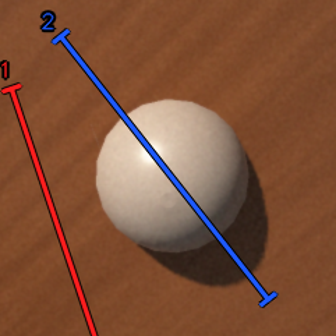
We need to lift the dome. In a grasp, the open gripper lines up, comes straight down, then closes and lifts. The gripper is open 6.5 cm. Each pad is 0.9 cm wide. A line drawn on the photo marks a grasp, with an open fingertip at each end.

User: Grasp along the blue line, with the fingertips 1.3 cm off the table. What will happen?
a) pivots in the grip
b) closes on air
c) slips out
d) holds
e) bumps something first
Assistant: c
